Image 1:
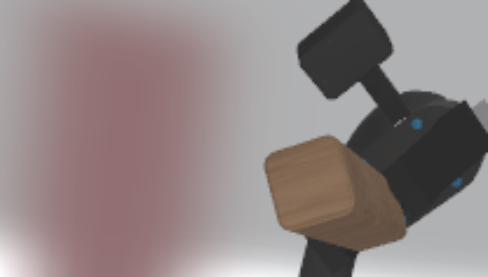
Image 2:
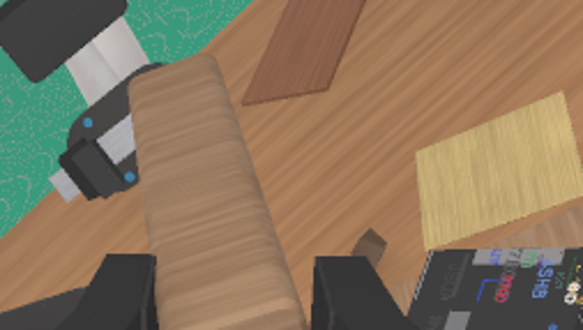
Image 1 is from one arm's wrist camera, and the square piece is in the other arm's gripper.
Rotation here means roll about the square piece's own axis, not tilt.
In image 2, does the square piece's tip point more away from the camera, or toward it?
away
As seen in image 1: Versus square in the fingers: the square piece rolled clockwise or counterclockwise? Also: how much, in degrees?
clockwise, 17°
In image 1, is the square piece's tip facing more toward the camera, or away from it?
toward
